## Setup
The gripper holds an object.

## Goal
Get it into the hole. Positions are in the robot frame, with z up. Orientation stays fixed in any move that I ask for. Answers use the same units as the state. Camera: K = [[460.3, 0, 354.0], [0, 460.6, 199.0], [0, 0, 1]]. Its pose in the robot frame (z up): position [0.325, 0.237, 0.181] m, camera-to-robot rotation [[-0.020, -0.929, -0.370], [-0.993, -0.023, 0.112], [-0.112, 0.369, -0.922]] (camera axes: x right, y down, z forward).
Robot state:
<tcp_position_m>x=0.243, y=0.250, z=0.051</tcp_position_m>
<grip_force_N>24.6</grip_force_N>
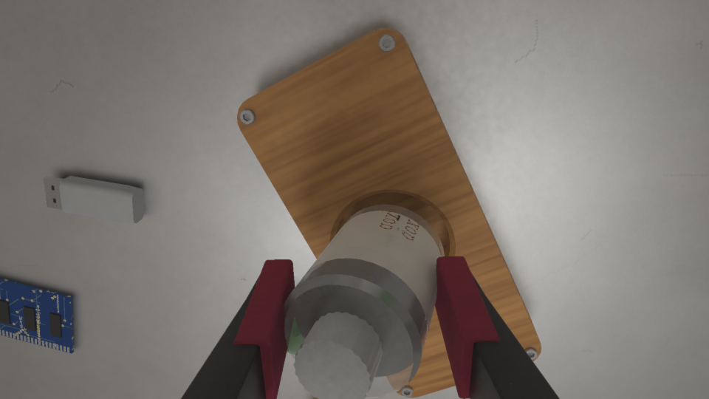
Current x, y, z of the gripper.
x=0.243, y=0.250, z=0.051

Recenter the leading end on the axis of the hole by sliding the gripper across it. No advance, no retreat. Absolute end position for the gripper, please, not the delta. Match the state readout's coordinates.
x=0.242, y=0.250, z=0.051

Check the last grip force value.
24.6 N
